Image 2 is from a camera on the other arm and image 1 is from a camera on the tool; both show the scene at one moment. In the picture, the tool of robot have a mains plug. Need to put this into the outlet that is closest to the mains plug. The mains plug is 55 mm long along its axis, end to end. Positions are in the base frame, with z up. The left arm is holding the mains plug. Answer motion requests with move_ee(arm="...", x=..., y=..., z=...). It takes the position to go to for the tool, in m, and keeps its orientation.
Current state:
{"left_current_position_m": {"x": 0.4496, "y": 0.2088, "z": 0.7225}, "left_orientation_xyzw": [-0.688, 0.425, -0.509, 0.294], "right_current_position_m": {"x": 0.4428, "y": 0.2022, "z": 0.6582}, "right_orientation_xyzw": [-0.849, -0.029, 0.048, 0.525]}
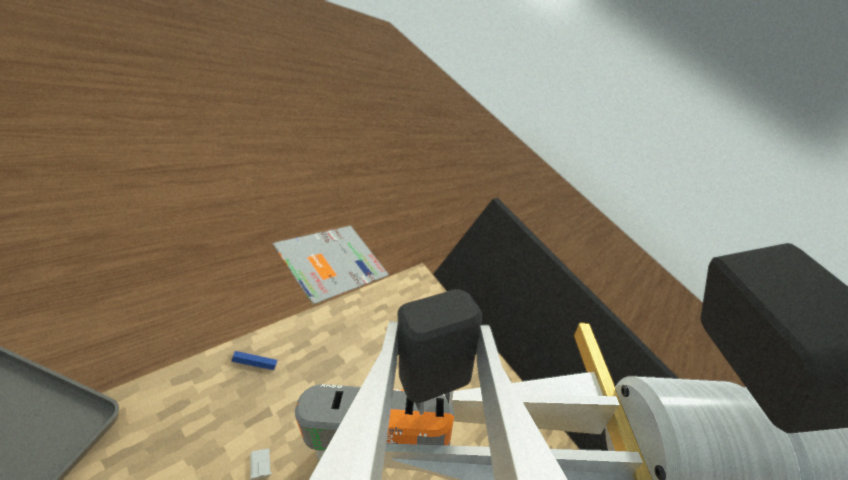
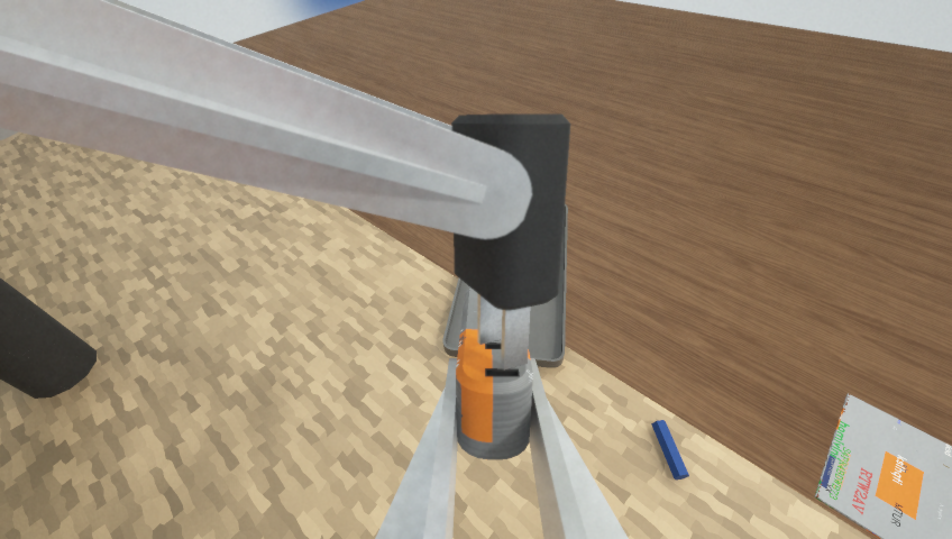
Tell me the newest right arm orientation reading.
[-0.849, -0.029, 0.048, 0.525]
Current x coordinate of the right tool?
0.4428
